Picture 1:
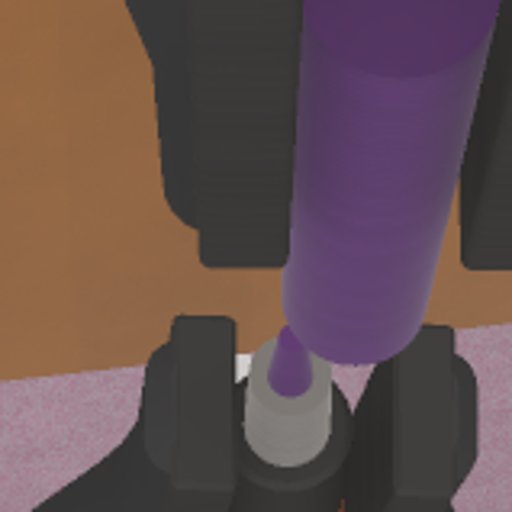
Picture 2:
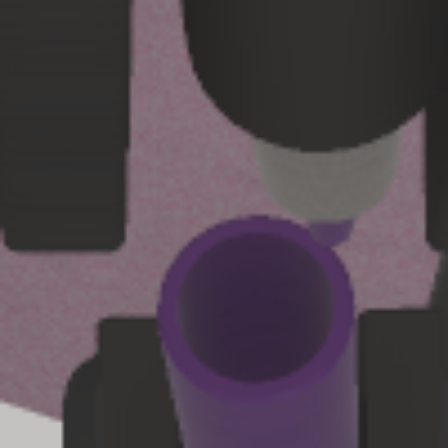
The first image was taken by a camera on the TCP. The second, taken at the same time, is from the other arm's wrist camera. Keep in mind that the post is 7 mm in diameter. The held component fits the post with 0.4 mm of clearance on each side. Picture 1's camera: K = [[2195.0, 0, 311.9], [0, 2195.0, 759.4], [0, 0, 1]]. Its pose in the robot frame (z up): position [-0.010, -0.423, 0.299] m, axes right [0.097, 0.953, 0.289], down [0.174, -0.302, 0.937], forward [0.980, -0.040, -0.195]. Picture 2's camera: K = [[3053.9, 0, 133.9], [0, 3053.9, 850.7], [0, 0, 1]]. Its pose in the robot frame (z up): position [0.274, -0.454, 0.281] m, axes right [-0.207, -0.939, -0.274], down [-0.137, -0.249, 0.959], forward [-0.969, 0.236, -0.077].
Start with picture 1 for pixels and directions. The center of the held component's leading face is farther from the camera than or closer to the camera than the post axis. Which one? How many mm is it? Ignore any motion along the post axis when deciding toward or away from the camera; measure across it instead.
0.0 mm
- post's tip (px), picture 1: (293, 337)
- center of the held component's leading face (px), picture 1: (354, 297)
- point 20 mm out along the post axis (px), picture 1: (300, 230)
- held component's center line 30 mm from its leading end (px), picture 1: (382, 100)
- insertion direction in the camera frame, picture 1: [-0.03, 0.15, 0.99]
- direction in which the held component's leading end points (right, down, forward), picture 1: [-0.03, 0.15, 0.99]
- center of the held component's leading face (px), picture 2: (255, 307)
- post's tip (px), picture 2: (331, 225)
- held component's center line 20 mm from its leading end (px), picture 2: (270, 430)
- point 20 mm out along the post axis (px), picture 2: (337, 365)
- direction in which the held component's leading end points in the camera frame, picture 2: [-0.08, -0.17, -0.98]
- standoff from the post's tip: 9.5 mm
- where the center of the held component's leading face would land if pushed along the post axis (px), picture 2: (247, 237)
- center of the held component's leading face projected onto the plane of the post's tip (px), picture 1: (347, 344)
